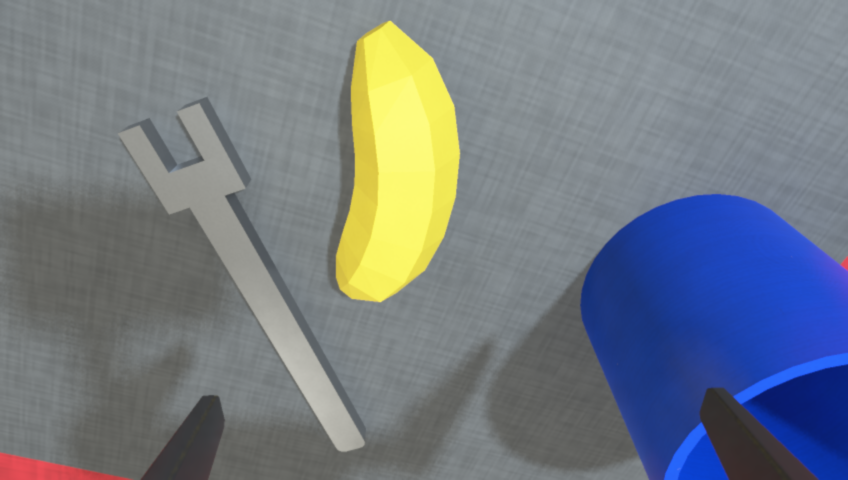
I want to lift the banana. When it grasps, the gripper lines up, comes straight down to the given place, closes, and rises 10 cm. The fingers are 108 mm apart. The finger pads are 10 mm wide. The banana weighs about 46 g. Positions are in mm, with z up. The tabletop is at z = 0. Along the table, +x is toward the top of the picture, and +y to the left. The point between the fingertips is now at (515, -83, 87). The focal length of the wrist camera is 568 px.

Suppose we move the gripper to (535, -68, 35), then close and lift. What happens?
The fingers miss it, and close on air.

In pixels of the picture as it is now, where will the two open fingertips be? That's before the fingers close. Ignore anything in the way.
(211, 223) and (587, 218)
